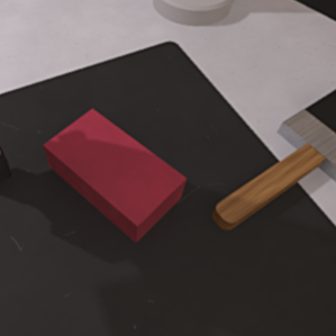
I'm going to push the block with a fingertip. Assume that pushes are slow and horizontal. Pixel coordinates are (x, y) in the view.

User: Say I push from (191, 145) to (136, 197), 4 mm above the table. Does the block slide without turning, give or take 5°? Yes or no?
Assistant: No
